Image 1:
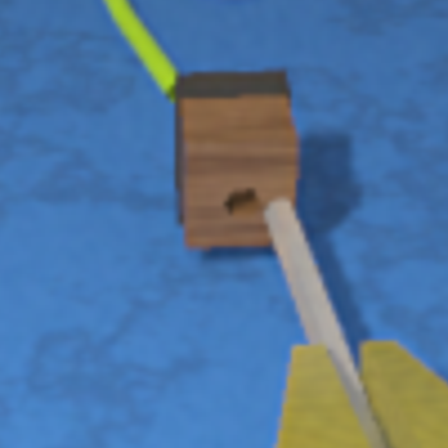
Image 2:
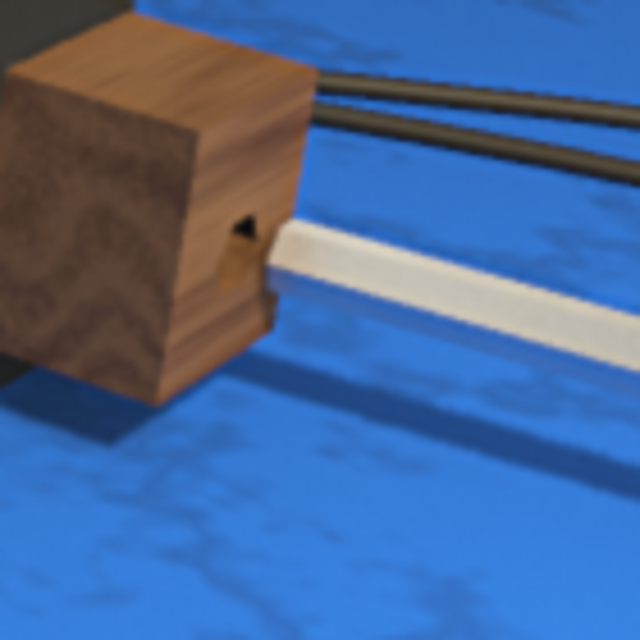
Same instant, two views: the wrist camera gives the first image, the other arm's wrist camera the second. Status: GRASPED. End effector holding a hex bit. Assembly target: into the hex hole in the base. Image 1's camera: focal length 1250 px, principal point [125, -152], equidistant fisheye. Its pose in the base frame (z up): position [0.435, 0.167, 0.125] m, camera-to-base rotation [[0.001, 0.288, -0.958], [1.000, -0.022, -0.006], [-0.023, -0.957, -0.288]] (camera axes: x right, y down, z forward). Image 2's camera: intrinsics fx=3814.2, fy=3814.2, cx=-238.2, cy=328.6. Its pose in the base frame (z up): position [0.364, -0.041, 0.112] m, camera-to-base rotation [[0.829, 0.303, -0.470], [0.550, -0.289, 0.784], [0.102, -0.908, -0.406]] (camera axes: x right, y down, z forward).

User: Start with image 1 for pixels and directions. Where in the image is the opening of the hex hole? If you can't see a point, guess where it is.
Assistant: [243, 203]
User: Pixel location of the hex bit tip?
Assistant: [279, 211]
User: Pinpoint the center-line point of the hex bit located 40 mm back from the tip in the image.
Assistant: [338, 369]
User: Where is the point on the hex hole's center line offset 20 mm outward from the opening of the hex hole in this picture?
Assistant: [254, 276]
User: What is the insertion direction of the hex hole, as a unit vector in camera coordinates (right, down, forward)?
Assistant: [0.00, -0.29, 0.96]
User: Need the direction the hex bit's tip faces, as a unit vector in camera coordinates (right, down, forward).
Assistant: [-0.09, -0.29, 0.95]
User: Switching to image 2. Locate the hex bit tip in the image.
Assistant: [276, 253]
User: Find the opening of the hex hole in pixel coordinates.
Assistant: [237, 254]
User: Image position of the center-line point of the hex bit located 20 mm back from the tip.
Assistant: [550, 332]
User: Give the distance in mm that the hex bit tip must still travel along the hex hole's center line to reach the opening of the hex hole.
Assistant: 0.4 mm
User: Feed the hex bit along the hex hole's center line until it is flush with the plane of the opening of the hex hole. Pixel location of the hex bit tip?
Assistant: [272, 251]
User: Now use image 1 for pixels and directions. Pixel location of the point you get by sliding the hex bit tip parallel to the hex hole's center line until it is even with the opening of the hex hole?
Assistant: [279, 209]
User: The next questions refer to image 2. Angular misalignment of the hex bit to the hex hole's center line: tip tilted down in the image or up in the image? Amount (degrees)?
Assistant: down, 2°
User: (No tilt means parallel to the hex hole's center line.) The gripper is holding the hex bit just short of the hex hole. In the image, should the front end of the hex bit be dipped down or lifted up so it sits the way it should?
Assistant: up
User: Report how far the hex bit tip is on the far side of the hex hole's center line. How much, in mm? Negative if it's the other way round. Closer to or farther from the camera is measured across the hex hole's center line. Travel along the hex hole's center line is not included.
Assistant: 6.0
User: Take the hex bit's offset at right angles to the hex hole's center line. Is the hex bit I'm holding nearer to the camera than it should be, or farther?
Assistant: It's farther than it should be.
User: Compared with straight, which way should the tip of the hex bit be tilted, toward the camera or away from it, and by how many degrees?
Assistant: Away from the camera, 5°
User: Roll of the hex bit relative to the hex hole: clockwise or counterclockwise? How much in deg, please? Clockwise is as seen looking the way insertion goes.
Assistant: Unclear from this view: probably between 11° clockwise and 17° counterclockwise. I'd look again from closer, or from another side.
